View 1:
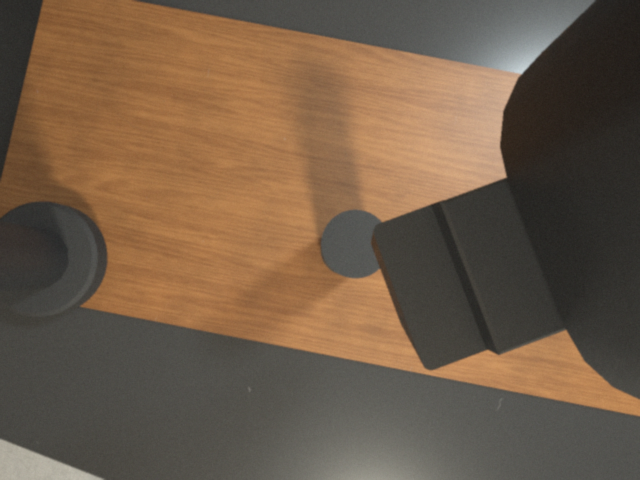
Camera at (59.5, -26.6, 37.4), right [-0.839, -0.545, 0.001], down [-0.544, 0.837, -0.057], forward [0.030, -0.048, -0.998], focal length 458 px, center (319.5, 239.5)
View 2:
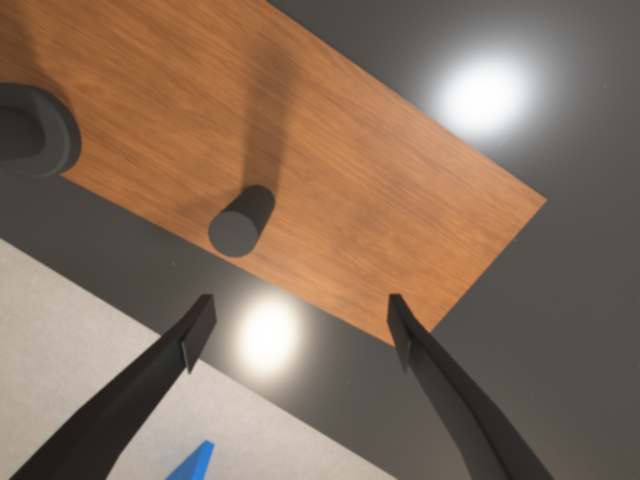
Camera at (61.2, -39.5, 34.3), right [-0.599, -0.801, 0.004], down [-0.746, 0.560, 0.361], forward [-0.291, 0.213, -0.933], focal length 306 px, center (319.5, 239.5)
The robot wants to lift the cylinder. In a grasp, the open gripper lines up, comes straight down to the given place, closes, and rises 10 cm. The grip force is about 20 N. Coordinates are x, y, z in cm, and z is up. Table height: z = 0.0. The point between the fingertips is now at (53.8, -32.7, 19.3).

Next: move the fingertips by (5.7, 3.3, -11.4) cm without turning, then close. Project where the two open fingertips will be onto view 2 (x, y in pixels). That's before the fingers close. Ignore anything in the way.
(184, 211) and (295, 211)

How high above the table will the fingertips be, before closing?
7.9 cm

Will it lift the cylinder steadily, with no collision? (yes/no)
yes

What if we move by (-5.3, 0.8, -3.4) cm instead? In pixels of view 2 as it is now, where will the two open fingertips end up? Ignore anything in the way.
(272, 336) and (407, 336)

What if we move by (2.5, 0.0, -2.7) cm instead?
(201, 257) and (357, 256)

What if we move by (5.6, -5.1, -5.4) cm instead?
(237, 162) and (390, 162)

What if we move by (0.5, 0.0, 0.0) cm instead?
(208, 301) and (382, 301)
